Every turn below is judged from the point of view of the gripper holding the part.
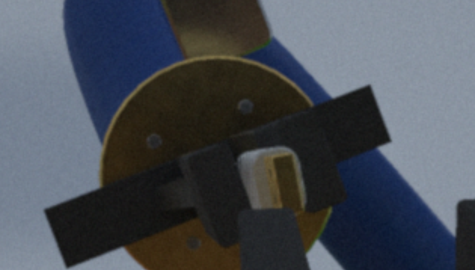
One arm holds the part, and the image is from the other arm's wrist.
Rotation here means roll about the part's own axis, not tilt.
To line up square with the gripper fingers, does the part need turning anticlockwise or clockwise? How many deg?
10° clockwise
